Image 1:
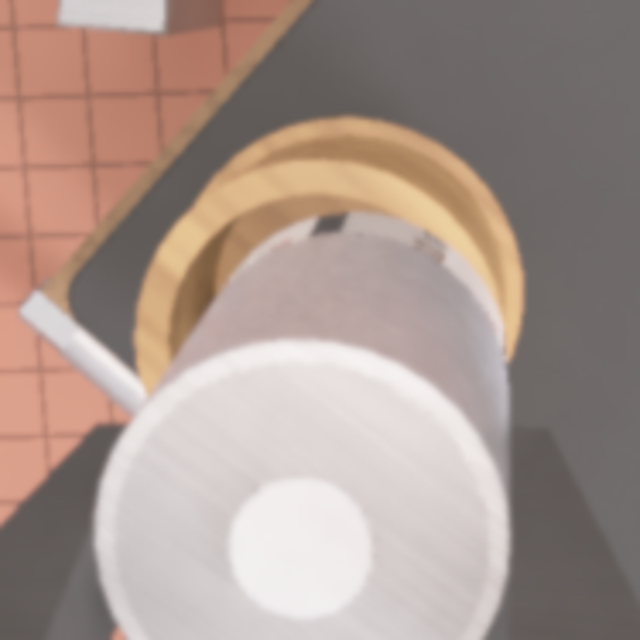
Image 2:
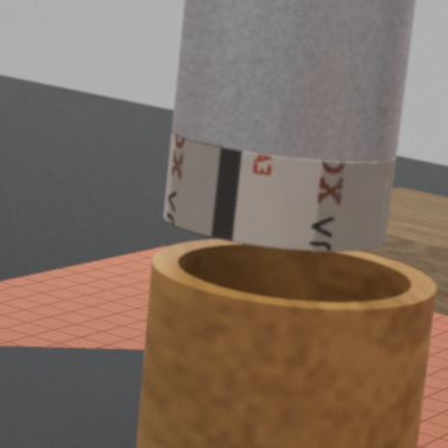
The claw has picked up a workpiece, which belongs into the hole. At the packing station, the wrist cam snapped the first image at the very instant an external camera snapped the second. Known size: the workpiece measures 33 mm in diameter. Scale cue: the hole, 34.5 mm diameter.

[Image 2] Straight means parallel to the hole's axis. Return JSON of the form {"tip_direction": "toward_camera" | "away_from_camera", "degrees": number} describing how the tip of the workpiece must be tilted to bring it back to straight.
{"tip_direction": "away_from_camera", "degrees": 2}
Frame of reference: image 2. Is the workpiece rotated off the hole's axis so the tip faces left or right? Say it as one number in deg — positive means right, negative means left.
-1
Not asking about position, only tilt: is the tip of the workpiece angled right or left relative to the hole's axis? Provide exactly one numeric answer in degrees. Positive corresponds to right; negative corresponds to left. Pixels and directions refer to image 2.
-1
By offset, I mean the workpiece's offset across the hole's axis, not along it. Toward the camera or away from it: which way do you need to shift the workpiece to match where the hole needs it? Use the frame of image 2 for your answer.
Toward
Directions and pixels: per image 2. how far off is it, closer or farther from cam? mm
farther, 3.0 mm
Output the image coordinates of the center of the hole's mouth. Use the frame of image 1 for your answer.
(320, 345)
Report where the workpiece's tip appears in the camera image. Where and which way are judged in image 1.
(357, 359)
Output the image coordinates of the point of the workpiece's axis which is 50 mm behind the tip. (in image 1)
(315, 500)
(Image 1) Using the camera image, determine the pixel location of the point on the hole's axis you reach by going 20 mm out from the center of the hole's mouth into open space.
(299, 382)
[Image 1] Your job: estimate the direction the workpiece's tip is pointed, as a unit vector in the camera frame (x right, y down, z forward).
[0.01, -0.23, 0.97]
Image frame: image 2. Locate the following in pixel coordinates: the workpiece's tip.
(275, 229)
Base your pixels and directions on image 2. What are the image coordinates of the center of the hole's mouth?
(295, 271)
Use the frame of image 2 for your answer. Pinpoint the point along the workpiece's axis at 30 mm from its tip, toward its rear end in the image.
(297, 27)
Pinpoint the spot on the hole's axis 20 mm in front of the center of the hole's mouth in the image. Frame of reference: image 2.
(309, 138)
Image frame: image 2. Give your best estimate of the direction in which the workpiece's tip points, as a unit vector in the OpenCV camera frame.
[-0.13, 0.97, 0.20]
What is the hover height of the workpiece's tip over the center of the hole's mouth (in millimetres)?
5.3 mm
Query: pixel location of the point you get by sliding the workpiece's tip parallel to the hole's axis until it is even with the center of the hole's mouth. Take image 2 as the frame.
(271, 264)
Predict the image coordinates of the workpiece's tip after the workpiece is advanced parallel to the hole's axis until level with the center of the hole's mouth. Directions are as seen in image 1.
(361, 349)
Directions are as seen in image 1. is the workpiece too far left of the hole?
no
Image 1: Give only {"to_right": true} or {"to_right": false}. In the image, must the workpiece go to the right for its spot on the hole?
{"to_right": false}
